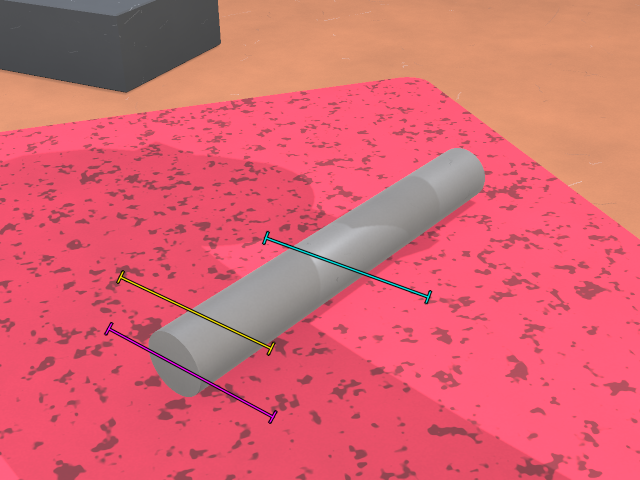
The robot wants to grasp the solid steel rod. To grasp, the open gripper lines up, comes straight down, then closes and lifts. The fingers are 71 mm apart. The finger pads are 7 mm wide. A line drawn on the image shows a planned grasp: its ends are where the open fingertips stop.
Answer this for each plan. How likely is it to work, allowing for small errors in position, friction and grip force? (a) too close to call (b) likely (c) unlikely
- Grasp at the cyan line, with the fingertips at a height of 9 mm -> b
